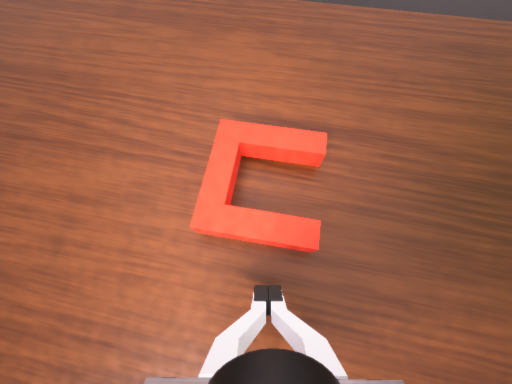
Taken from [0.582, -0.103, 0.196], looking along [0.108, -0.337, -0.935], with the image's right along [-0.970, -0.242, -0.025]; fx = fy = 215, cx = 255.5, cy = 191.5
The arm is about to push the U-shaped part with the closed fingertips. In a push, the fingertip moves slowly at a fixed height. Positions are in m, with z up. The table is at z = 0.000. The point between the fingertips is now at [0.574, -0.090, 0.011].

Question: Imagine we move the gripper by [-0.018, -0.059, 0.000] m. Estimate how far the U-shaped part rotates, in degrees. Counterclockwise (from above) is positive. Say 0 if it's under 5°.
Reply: 16
